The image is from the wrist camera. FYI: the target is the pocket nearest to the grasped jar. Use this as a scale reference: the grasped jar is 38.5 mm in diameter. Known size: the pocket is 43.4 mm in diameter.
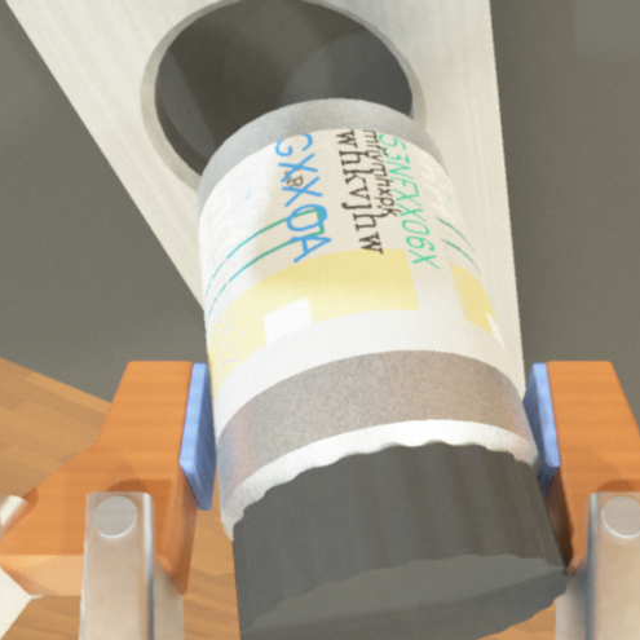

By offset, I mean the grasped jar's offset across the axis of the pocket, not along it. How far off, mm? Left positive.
-7 mm
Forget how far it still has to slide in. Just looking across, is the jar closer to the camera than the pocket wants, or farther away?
closer
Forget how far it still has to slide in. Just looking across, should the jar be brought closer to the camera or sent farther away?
farther away
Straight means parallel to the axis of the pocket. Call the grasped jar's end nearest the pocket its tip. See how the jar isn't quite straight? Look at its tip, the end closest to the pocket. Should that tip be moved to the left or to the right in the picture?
Right
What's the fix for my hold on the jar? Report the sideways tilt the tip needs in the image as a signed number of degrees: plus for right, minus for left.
10°
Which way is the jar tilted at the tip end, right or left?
Left
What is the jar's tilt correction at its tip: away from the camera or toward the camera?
The tip needs 2° toward the camera.
